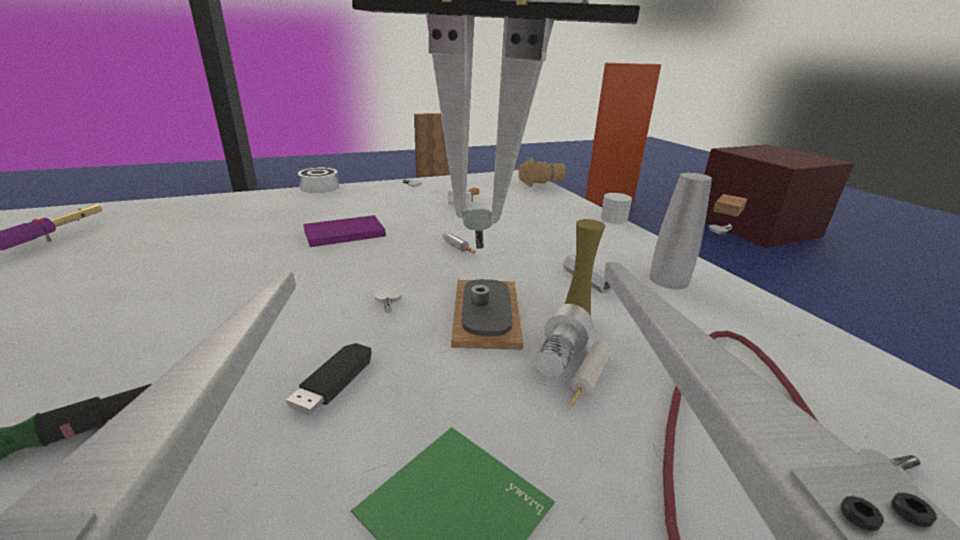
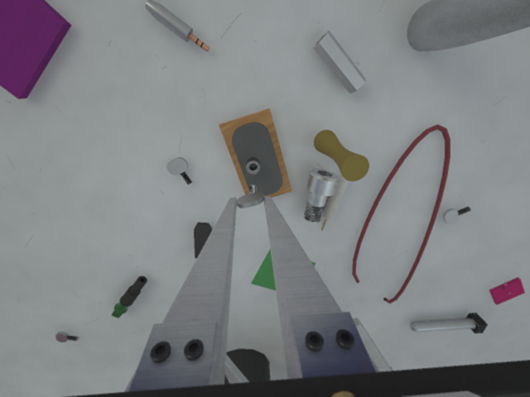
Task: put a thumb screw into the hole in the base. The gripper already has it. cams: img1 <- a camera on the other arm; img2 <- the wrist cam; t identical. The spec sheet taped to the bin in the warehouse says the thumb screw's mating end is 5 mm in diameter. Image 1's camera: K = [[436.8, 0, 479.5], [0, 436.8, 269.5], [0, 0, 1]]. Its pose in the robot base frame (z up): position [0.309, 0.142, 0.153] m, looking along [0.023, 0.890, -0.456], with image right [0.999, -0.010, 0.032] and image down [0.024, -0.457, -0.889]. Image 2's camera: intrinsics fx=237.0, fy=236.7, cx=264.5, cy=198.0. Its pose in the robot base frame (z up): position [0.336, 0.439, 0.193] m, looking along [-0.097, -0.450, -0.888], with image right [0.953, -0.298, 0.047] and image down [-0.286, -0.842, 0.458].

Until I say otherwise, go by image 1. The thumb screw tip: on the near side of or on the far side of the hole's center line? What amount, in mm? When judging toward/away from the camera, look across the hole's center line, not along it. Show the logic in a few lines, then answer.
Image 1: tip at (479, 247), hole at (480, 289)
Image 2: tip at (253, 188), hole at (253, 167)
Let g be the gap along the axis, d the offset away from image 1's camera, and s the offset to the right in image 1
s ≈ -1.2 mm
In image 1 it looks 24.4 mm out along the axis: 0.87 g + 0.49 d = 24.4
In image 2 it looks 13.6 mm out along the axis: 0.34 g - 0.9 d - 0.27 s = 13.6
Solving: g = 30.0 mm, d = -3.4 mm
Final answer: 3.4 mm to the near side
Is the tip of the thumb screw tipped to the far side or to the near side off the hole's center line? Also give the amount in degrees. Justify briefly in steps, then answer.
If it were straight, the thumb screw would be seen about 66° from end-on
It's seen about 68° from end-on
Its tail end leans 68 - 66 = 2° to the far side, so its tip points to the near side
Final answer: 2° to the near side
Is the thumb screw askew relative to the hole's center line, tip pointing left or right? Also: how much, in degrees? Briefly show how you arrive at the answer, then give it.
Tip at (479, 247)
20 mm back along its center line: (477, 215)
If it were straight, that would be at (481, 215)
The difference has a component of 3.3 px left
At about 1.77 px/mm, that's 3.3 / 1.77 = 1.9 mm
Its tail end leans asin(1.9 / 20) = 5° that way, so its tip points right
Final answer: 5° right
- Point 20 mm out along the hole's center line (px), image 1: (481, 260)
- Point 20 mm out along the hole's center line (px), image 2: (253, 177)
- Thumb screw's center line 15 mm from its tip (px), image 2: (250, 198)
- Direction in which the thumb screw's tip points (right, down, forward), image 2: [0.05, -0.46, 0.89]
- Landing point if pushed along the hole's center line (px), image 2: (253, 172)
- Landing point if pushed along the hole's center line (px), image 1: (478, 291)
